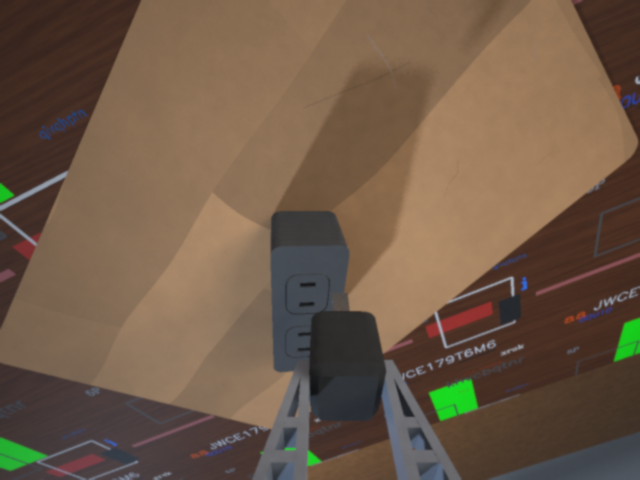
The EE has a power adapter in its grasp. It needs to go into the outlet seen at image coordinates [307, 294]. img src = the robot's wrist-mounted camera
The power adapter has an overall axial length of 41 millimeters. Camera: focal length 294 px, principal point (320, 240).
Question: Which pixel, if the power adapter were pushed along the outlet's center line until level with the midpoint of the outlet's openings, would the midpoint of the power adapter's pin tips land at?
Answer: (332, 278)
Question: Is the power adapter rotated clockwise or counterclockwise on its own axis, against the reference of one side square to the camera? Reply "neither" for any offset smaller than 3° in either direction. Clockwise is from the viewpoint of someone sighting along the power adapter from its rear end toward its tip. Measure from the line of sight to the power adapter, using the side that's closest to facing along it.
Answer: Clockwise
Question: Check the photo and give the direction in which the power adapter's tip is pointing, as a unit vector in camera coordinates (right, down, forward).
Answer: [0.00, -0.53, 0.85]
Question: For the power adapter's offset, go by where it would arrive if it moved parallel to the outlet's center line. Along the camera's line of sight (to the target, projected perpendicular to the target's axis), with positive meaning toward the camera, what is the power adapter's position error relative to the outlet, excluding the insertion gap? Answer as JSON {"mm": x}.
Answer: {"mm": 7.4}
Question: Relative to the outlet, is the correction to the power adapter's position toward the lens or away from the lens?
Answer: Away from the lens
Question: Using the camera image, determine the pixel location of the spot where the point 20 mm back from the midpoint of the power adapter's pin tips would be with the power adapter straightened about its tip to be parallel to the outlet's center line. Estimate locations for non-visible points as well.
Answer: (349, 343)
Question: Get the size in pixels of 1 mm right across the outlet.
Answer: 2.1
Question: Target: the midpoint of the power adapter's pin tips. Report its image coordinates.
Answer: (339, 304)
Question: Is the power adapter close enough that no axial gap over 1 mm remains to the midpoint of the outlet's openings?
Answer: No
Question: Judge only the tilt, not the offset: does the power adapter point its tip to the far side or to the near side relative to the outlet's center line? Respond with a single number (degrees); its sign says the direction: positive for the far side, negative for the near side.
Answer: 2
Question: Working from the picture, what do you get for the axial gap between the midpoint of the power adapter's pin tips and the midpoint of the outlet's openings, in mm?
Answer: 17.5
